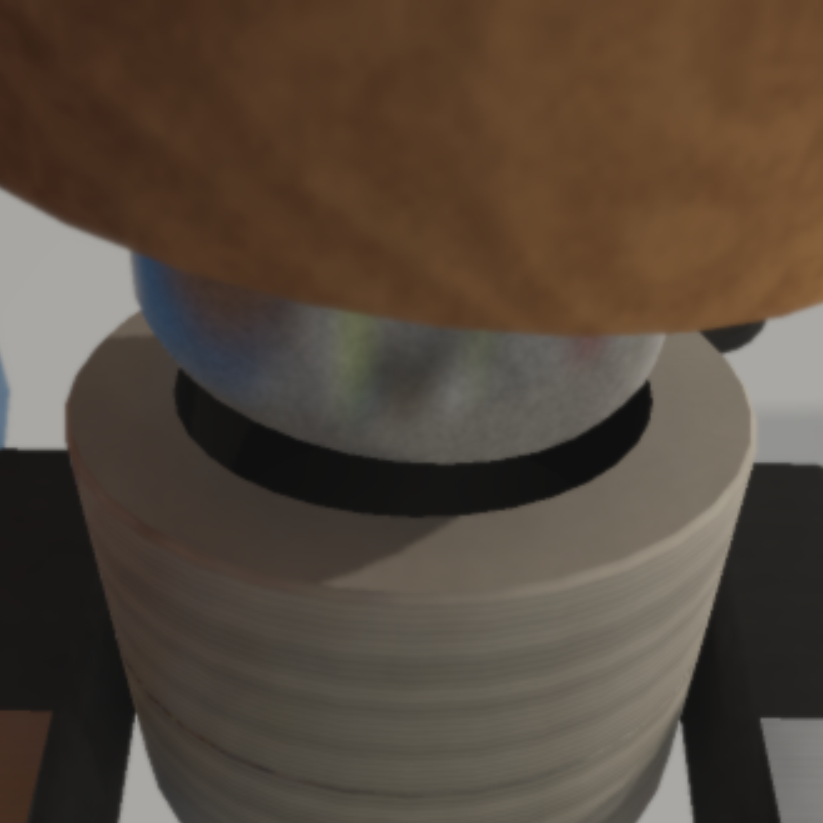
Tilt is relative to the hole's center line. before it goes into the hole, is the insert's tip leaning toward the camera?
no
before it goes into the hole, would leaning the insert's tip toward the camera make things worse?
no
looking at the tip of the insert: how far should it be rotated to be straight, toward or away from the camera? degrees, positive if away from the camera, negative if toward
-7°
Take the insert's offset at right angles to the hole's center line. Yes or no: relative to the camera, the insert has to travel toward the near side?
No
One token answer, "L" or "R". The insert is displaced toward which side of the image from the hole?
L
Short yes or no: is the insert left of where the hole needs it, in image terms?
Yes
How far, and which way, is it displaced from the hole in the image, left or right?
1 mm left
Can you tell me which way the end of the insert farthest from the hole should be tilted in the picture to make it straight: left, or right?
Left
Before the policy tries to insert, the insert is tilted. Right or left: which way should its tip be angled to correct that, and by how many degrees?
Right, 6 degrees
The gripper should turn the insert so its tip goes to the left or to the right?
So the tip goes to the right.
